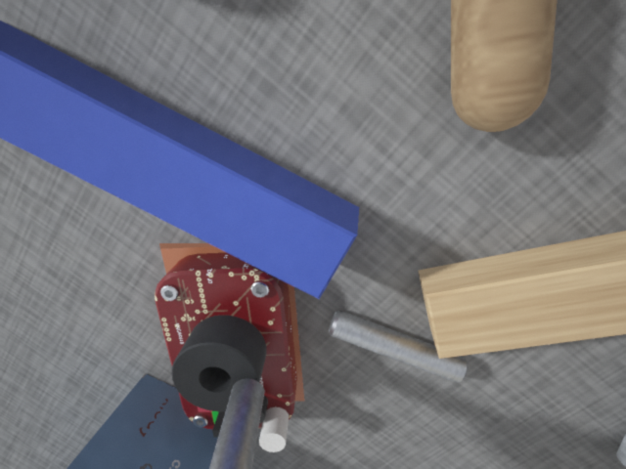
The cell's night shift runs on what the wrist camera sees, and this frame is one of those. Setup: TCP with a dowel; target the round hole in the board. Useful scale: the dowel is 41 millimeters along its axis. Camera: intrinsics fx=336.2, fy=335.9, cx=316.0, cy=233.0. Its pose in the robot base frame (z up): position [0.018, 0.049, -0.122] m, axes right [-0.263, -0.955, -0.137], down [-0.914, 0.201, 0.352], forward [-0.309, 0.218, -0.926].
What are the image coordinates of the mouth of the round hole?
(215, 379)

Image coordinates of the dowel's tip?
(248, 388)

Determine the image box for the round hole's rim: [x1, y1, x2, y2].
[198, 366, 231, 392]

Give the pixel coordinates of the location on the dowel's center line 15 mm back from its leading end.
(236, 445)

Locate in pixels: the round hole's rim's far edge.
(211, 391)

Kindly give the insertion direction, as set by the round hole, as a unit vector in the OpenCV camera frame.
[0.02, -0.35, 0.94]

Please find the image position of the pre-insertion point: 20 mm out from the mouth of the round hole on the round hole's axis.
(183, 458)

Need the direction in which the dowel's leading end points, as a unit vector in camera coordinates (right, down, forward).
[-0.01, -0.35, 0.94]

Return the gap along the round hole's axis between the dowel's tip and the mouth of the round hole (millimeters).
1.1 mm

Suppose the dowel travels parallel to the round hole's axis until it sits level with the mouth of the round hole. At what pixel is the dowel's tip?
(249, 384)

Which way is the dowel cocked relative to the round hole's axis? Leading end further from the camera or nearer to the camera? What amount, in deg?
further, 1 deg

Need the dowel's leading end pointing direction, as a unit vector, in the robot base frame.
[0.03, 0.15, -0.99]

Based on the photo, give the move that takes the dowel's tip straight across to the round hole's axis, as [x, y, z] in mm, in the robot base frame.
[3.6, 7.9, 1.0]

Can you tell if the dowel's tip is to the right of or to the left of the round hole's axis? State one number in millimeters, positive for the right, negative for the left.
+8.6

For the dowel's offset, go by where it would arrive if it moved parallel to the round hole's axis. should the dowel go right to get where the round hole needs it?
no

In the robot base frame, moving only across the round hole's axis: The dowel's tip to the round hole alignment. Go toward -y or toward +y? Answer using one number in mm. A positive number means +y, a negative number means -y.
+7.9

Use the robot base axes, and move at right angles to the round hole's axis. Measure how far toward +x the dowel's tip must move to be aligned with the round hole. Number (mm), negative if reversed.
+3.6

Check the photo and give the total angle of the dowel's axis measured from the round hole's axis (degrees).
2 deg
